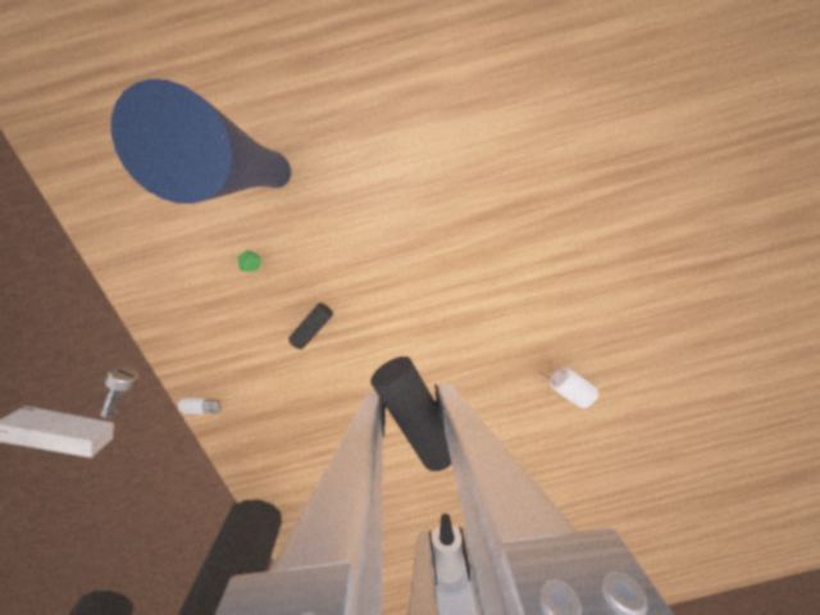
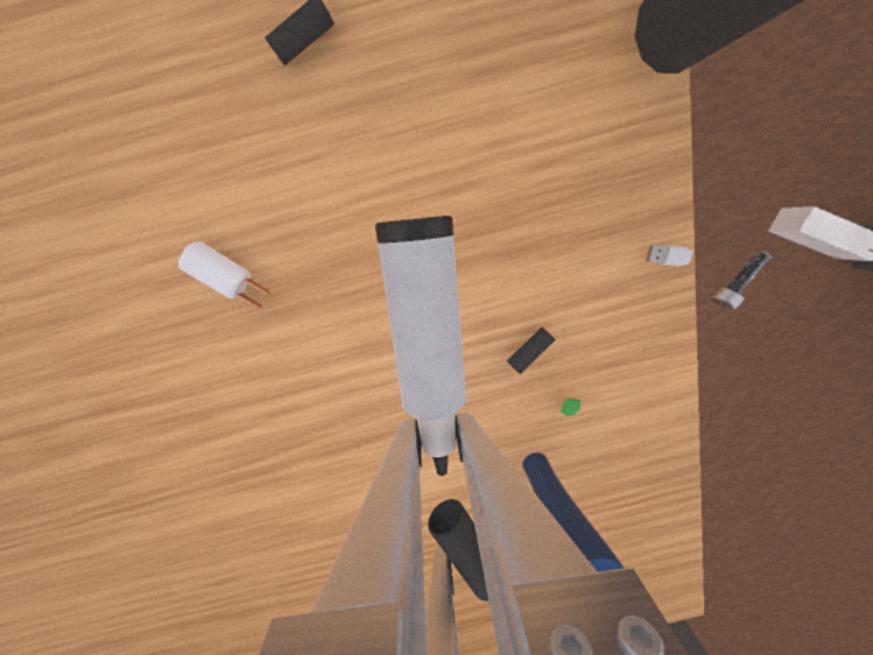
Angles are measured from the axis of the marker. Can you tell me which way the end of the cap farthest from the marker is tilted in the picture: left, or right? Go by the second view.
Right
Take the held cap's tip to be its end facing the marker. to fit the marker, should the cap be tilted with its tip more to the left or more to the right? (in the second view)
right
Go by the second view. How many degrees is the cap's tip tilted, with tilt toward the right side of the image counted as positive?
-22°
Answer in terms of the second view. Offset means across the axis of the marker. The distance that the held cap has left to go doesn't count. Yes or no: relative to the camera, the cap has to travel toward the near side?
Yes
